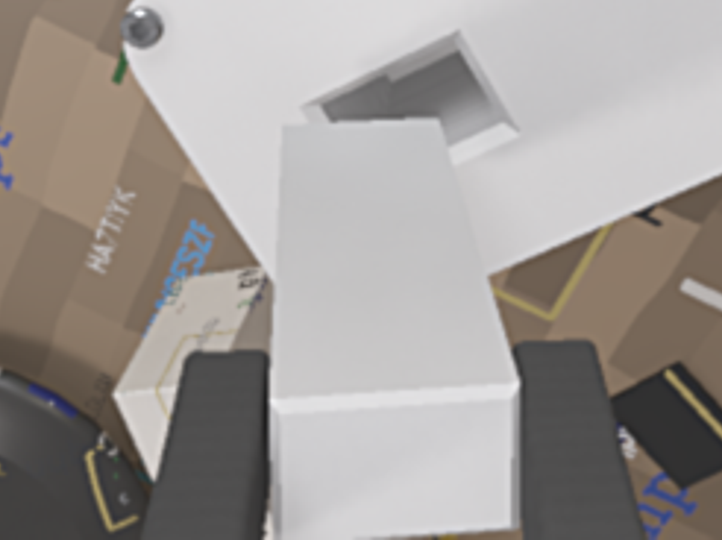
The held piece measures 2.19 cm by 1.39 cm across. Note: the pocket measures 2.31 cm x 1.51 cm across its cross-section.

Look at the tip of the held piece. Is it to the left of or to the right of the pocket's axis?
Left
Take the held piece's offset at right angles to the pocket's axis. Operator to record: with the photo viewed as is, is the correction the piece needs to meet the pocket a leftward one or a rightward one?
Rightward
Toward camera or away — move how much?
3.6 mm toward the camera.
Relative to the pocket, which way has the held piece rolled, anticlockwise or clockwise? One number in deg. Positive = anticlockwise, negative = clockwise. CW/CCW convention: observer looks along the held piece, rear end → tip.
-29
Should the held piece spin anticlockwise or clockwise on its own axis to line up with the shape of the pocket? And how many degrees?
29° anticlockwise
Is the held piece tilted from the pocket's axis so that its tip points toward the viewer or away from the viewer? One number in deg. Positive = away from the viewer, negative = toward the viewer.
+11
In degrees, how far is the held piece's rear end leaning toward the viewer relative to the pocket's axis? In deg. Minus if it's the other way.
+11
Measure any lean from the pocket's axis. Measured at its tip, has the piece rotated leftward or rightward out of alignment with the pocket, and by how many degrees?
Leftward, 8°
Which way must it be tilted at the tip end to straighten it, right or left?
right
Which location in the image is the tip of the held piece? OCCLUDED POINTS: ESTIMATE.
(361, 166)
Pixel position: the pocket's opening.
(409, 120)
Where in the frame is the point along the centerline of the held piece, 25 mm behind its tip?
(370, 244)
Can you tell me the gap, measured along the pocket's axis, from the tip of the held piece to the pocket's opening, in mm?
9.0
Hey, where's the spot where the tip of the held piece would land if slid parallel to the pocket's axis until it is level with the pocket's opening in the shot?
(368, 134)
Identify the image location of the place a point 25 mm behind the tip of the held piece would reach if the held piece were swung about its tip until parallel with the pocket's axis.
(335, 275)
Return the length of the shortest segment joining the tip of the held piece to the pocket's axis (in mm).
6.6
